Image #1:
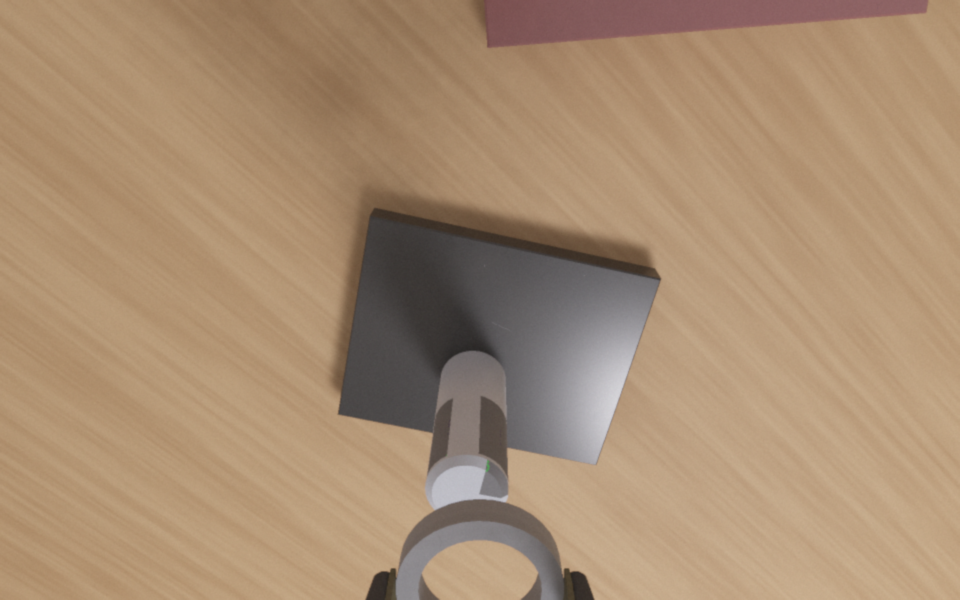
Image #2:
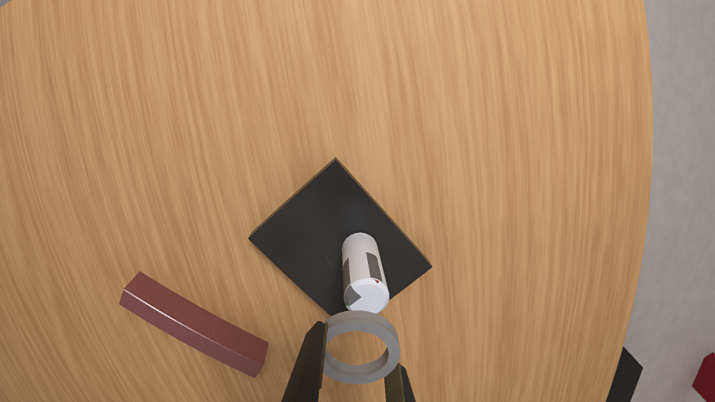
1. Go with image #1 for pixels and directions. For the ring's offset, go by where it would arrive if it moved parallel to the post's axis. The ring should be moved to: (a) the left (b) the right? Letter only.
a
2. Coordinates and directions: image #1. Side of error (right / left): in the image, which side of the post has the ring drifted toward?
Right
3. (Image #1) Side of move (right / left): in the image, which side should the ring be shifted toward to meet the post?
Left
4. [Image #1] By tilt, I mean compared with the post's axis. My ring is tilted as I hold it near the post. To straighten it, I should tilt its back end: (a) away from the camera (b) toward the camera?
a
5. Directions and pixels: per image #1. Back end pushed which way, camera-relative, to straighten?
Away from the camera.
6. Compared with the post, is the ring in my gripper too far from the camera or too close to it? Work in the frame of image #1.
It's too close to the camera.
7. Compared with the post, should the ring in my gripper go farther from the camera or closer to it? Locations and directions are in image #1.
It should go farther from the camera.
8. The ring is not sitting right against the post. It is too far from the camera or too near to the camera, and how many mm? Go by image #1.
Too near to the camera, by 5.9 mm.
